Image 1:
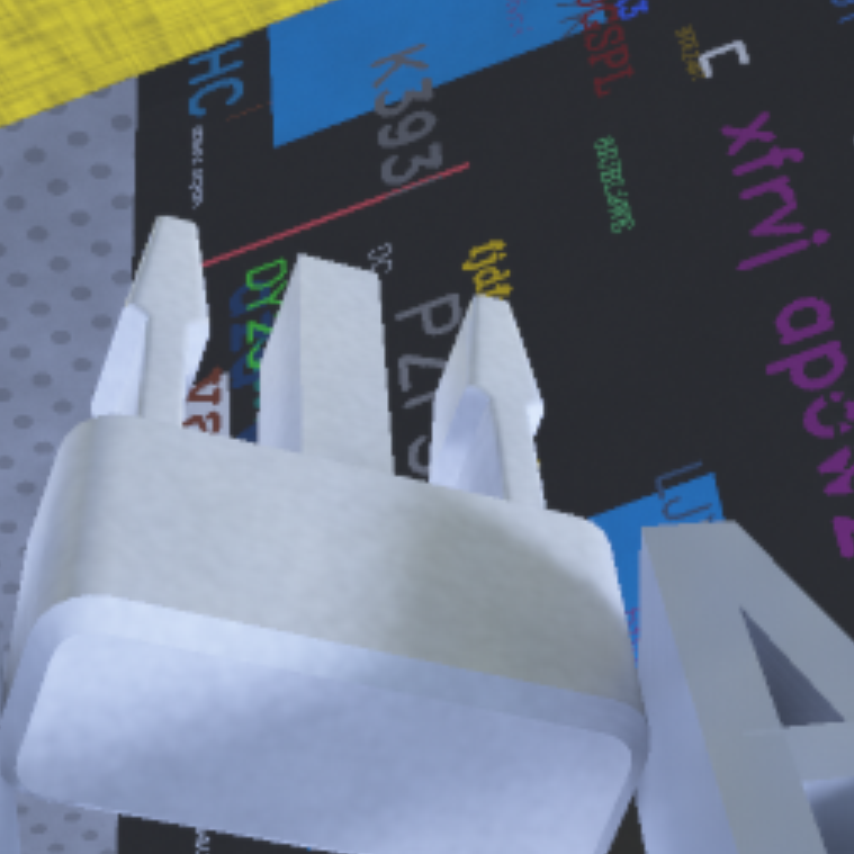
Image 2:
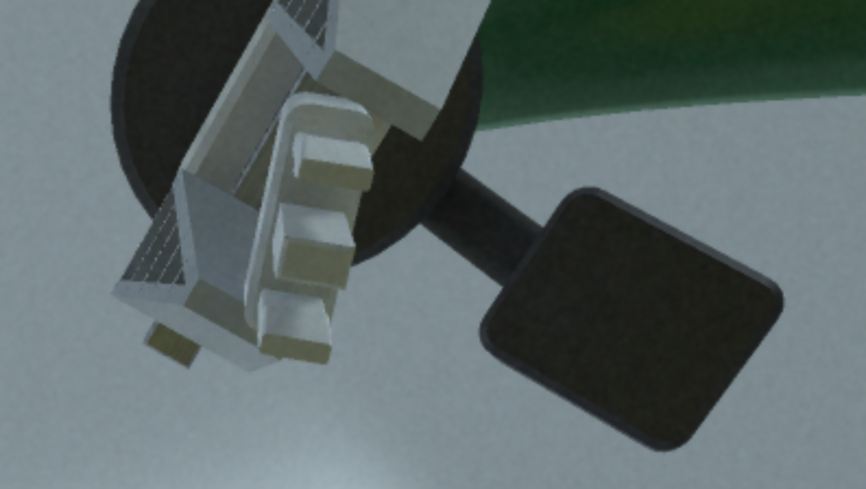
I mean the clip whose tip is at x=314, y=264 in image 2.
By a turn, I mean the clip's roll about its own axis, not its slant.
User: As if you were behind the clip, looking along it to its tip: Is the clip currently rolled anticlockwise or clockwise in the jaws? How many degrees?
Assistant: Clockwise, 19°
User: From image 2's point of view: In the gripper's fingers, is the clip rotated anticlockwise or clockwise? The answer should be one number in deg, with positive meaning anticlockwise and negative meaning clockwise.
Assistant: 19
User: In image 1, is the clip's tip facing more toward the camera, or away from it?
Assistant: Away
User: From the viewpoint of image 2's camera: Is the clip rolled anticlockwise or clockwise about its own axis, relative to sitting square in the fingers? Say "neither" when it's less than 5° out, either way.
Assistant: Anticlockwise
